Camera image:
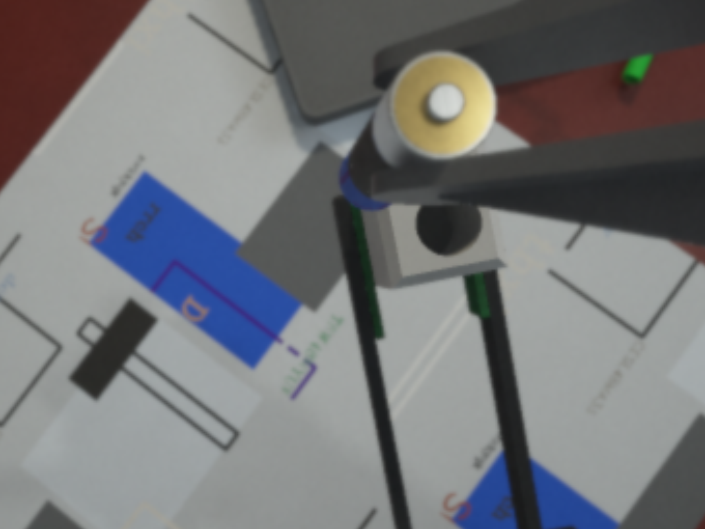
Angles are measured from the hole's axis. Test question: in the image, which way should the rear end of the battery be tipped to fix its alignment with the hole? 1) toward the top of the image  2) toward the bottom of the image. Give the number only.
2

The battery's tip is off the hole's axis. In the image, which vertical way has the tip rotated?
Down

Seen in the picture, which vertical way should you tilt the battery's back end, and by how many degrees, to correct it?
Down, 2°

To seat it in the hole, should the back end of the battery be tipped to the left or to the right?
left

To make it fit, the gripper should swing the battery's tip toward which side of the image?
Right

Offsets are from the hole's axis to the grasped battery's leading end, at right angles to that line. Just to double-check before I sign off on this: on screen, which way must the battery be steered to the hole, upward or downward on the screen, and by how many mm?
Downward, 6.2 mm

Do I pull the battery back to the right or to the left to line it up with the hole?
right

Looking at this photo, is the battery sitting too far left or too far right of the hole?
It's sitting too far left.
